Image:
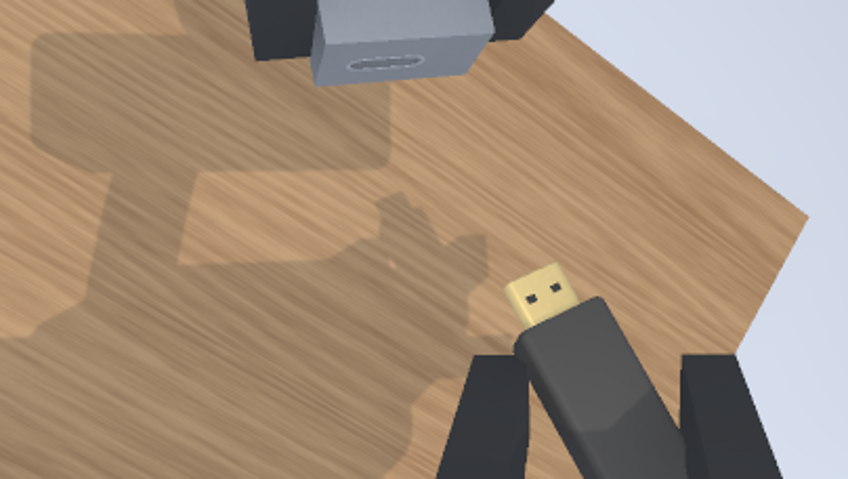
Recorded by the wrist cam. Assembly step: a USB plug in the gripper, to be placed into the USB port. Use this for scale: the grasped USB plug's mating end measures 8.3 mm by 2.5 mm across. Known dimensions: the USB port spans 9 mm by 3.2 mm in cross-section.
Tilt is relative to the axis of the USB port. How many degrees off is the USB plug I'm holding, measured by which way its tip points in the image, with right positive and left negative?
-18°
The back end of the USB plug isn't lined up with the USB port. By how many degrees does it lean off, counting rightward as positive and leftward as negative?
+18°
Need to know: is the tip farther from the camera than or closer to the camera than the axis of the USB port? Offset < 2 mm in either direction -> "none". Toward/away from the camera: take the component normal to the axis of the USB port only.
none
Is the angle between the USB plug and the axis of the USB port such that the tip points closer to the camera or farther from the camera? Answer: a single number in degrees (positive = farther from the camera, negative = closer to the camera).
11
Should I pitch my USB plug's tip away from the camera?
No.
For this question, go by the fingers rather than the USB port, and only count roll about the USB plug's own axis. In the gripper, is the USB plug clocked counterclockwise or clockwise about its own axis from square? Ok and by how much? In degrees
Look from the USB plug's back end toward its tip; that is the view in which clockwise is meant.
16 deg clockwise
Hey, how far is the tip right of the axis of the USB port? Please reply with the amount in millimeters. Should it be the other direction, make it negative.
13.1
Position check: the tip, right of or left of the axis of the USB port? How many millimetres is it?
13.1 mm right
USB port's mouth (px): [385, 63]
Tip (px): [529, 274]
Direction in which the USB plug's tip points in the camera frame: [-0.49, -0.86, 0.16]
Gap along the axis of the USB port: 30.0 mm
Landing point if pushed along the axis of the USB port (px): [487, 48]
